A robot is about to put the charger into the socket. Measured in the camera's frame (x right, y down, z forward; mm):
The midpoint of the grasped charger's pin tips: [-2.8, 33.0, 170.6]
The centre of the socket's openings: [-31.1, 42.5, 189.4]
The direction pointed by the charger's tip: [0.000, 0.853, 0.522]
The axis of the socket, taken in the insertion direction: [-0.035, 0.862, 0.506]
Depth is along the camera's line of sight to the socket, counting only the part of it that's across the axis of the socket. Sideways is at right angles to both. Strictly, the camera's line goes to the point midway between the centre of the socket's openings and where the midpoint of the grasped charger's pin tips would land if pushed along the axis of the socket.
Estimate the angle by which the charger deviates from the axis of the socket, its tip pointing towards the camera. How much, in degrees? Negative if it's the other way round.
-0.9
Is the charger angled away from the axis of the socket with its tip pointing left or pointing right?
Right
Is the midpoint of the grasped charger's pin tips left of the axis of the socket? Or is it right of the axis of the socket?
Right
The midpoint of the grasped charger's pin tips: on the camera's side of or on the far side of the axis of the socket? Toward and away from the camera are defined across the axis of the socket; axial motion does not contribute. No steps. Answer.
Camera's side
